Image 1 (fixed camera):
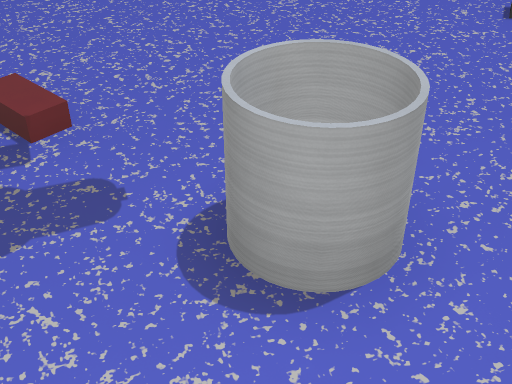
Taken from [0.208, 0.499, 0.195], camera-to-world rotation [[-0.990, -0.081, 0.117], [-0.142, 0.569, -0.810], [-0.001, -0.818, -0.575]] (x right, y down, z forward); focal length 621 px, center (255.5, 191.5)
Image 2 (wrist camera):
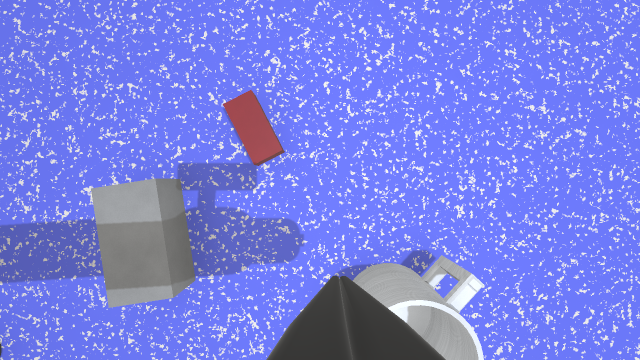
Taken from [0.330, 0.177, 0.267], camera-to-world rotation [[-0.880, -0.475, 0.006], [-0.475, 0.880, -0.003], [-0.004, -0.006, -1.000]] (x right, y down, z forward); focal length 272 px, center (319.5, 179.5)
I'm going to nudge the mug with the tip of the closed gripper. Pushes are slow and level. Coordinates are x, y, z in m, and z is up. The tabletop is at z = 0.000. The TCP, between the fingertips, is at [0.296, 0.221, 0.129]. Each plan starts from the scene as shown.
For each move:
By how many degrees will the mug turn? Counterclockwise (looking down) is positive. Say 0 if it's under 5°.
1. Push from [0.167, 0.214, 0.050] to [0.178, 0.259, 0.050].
-38
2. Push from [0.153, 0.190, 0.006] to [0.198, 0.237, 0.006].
0
